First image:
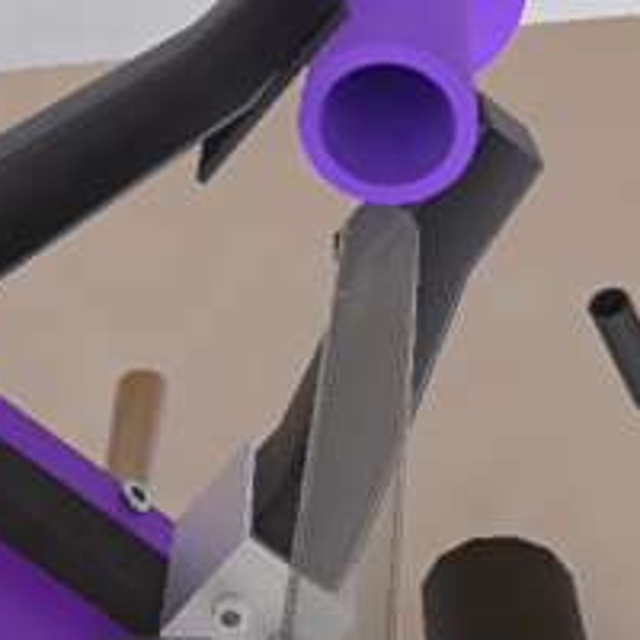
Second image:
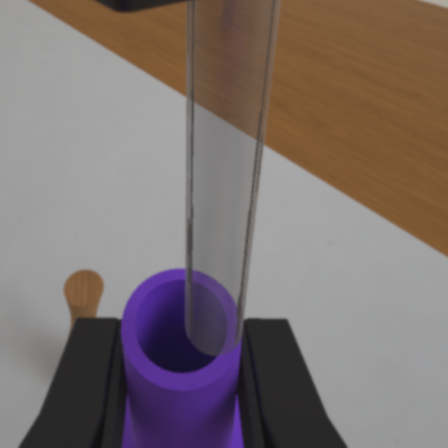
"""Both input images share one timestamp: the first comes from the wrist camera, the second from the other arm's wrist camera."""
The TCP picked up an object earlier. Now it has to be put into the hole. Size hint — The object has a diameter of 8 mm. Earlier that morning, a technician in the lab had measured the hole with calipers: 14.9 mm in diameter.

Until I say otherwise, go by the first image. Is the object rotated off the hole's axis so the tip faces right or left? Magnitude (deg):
1.0° right

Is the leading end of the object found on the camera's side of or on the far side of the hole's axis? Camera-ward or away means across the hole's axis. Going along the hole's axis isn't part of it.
Far side

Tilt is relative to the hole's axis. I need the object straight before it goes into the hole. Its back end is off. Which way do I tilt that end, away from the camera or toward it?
Toward the camera.
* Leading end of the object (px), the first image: (380, 234)
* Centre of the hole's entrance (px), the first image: (387, 125)
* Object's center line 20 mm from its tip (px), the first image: (366, 371)
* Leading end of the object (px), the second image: (213, 324)
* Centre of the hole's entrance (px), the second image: (181, 322)
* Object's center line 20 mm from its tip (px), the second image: (219, 227)
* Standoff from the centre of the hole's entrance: 9 mm
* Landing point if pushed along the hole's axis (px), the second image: (212, 362)
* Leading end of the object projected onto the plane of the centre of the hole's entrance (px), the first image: (383, 186)

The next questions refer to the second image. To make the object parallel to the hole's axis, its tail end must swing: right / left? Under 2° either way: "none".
none
